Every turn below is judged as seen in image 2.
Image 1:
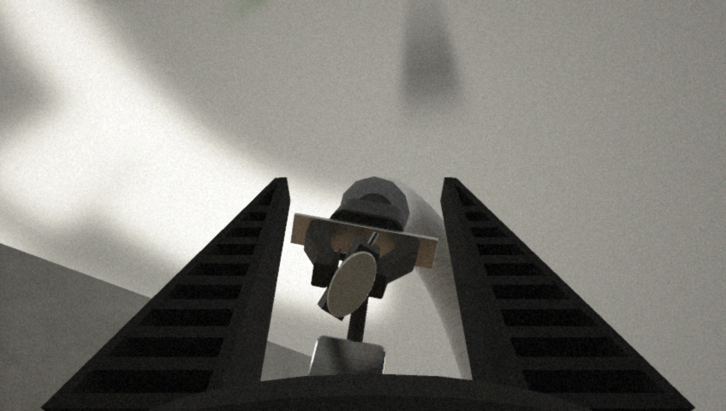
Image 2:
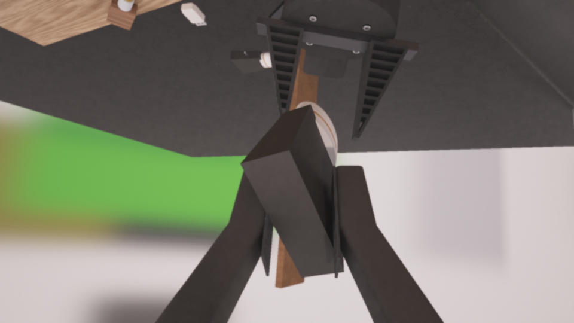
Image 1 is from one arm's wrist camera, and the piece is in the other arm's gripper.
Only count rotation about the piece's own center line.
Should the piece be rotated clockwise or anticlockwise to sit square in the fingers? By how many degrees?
20° clockwise

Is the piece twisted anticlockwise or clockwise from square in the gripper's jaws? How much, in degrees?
20° anticlockwise
